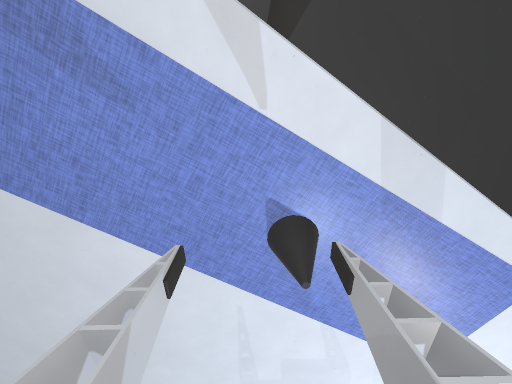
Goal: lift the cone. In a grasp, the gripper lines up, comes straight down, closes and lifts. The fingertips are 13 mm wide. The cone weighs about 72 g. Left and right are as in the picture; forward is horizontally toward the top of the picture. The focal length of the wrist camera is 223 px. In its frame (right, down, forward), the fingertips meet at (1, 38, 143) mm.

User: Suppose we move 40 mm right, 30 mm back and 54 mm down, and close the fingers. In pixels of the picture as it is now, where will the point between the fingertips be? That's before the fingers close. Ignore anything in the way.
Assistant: (300, 239)

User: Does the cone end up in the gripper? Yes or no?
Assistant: No
